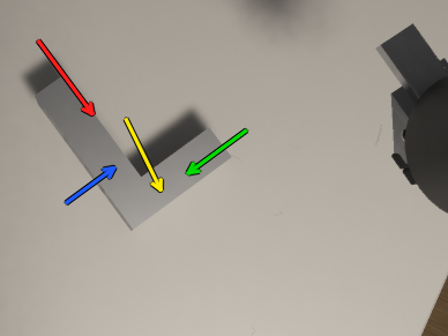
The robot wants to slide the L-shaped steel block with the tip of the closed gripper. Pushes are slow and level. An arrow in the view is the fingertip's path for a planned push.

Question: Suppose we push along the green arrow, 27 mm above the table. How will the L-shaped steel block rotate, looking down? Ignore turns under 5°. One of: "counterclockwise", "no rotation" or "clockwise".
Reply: clockwise
